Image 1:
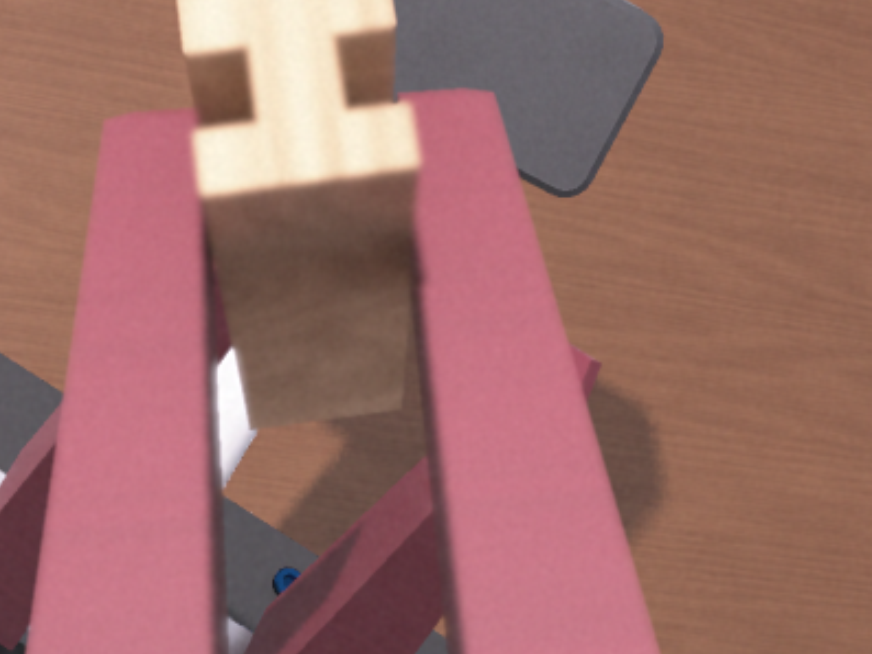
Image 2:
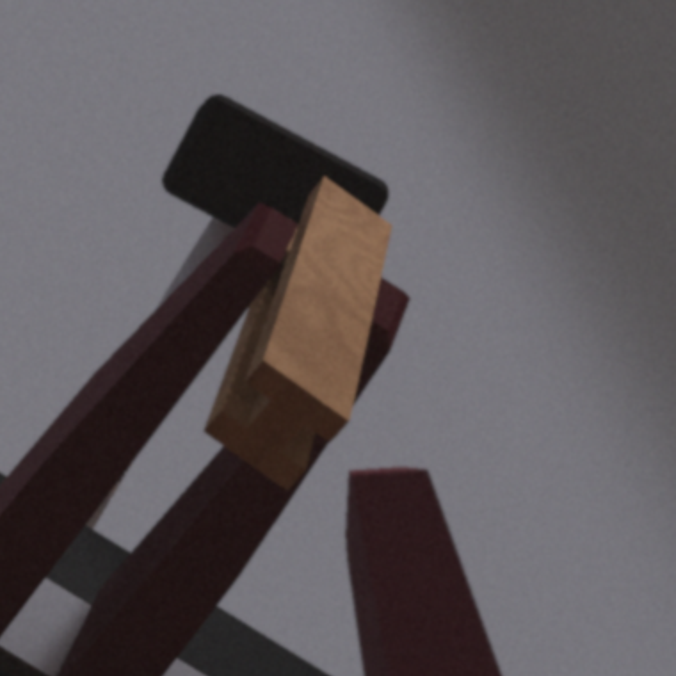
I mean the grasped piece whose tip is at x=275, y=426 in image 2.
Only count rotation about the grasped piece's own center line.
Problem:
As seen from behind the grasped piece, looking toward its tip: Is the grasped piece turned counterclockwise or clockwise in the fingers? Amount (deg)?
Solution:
4° counterclockwise
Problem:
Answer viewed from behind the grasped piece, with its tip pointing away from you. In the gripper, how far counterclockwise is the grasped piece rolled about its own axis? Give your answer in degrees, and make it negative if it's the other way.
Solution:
4
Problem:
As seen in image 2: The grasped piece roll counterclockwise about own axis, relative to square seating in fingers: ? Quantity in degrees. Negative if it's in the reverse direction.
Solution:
-4
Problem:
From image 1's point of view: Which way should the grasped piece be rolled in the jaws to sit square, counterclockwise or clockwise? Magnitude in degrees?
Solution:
4° clockwise
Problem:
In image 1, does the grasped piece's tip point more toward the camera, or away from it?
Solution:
Away
